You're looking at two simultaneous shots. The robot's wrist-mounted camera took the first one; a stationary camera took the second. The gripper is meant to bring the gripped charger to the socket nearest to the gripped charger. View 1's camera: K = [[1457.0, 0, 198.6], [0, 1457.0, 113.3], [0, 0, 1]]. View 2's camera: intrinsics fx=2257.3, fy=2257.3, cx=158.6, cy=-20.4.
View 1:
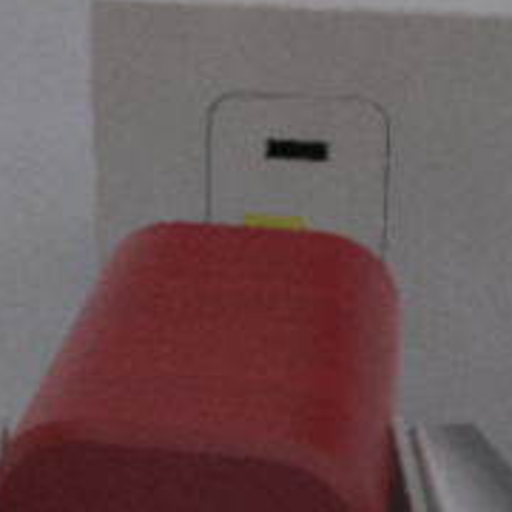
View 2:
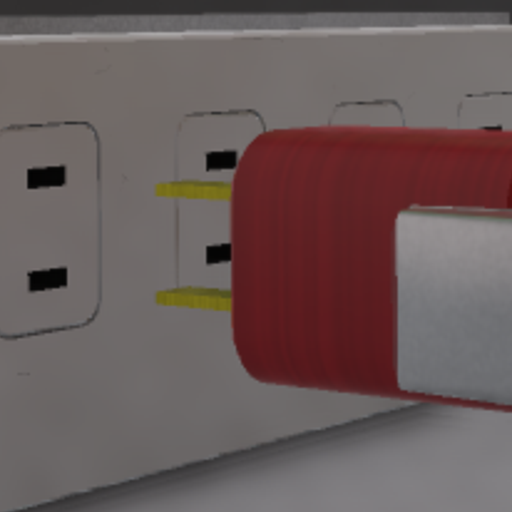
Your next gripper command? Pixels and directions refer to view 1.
It's lined up and straight, so push it straight in.
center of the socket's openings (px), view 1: (295, 201)
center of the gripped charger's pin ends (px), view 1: (273, 277)
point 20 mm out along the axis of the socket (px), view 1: (274, 275)
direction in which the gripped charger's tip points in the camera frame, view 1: [0.17, -0.32, 0.93]
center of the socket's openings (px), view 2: (47, 228)
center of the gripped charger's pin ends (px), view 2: (169, 241)
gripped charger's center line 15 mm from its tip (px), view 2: (272, 249)
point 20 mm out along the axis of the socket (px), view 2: (173, 237)
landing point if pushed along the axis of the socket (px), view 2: (46, 232)
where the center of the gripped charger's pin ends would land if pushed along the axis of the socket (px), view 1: (294, 205)
